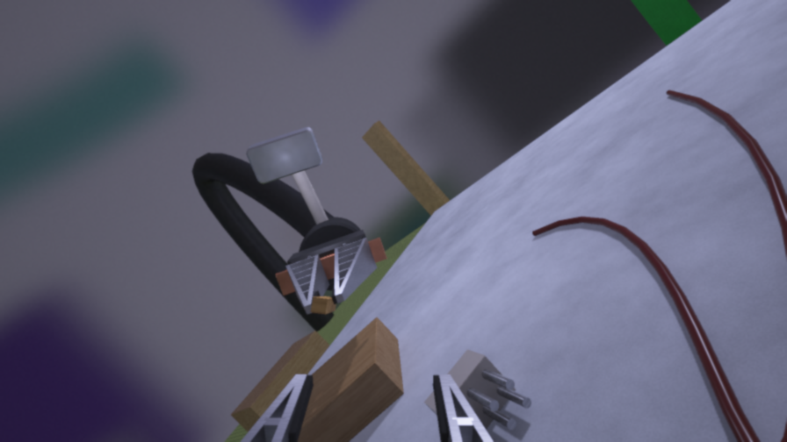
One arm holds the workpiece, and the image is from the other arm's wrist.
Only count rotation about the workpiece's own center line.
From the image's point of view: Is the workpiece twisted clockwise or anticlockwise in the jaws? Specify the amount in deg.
Clockwise, 27°
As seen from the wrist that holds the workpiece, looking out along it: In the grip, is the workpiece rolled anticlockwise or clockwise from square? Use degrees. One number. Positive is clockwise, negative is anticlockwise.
-27
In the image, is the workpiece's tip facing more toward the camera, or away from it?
Toward
